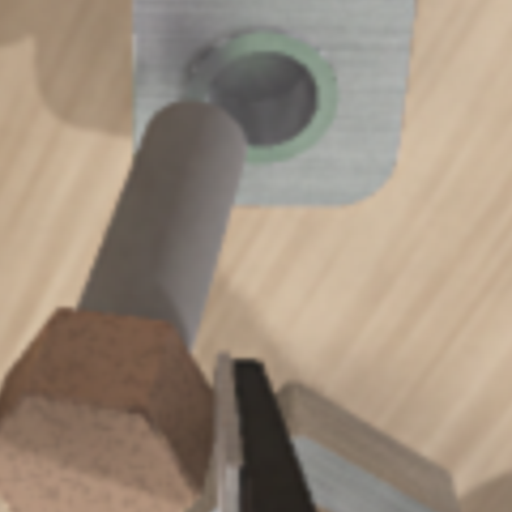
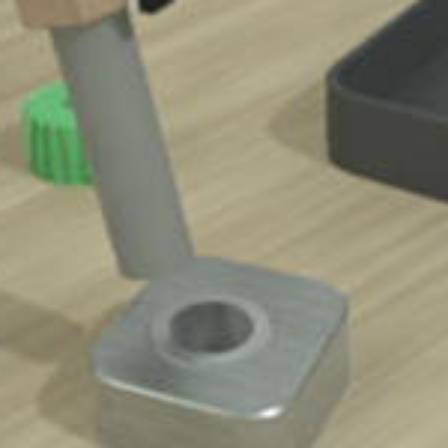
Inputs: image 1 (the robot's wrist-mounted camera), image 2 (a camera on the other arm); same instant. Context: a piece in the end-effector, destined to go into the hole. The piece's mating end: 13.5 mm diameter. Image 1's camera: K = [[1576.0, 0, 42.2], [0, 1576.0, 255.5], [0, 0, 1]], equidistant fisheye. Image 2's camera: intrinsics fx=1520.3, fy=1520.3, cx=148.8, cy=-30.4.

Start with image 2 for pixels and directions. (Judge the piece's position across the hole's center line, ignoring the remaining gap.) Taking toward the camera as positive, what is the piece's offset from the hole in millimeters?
-4 mm

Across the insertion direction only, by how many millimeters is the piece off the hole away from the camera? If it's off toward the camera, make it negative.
+4 mm

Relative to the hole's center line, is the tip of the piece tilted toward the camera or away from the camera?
Toward

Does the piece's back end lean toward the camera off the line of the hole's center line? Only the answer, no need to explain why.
No

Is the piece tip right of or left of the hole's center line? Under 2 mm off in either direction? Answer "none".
Left

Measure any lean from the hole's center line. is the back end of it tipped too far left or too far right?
left
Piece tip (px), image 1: [195, 145]
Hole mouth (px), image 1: [263, 99]
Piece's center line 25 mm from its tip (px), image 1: [157, 258]
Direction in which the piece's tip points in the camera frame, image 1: [0.25, -0.57, 0.78]
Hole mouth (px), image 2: [210, 327]
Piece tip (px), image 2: [156, 259]
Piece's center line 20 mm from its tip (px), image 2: [127, 157]
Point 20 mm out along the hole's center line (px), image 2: [205, 228]
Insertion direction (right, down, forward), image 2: [0.06, 0.92, 0.39]
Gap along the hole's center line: 12 mm
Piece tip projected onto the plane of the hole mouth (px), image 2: [159, 315]
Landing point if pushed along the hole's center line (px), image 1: [191, 100]

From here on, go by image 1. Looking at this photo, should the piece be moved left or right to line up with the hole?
It should be moved right.

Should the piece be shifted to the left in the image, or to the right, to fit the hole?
It should be shifted to the right.
